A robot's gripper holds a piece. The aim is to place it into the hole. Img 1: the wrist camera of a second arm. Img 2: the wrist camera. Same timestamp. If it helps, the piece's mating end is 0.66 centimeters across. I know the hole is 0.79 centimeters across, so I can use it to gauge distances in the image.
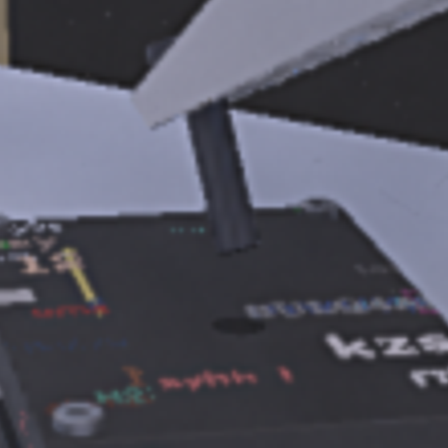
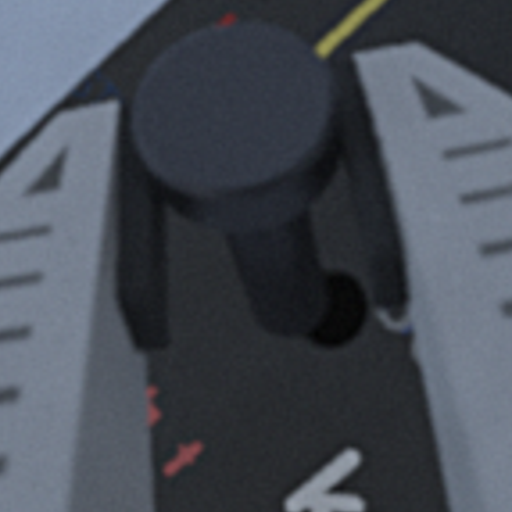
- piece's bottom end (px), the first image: (239, 250)
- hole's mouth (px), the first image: (238, 326)
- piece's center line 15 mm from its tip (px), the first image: (215, 148)
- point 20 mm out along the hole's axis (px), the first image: (242, 195)
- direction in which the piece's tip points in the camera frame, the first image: [0.23, 0.95, 0.21]
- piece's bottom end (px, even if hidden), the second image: (289, 303)
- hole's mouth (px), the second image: (327, 308)
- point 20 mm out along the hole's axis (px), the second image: (280, 294)
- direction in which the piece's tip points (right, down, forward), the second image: [0.22, 0.53, 0.82]
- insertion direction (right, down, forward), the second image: [0.34, 0.21, 0.92]
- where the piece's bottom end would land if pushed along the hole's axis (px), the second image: (317, 311)
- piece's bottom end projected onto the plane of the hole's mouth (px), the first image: (237, 328)
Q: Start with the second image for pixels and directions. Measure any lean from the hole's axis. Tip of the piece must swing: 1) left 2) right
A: 2
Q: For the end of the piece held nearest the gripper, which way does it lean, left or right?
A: right
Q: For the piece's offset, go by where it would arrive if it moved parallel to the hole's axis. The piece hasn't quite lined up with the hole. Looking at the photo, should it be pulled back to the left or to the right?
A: It should be pulled back to the right.
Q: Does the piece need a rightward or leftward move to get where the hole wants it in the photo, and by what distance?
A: Rightward, 1.0 mm
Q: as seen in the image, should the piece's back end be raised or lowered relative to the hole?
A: it should be lowered.
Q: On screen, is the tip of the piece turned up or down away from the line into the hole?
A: down
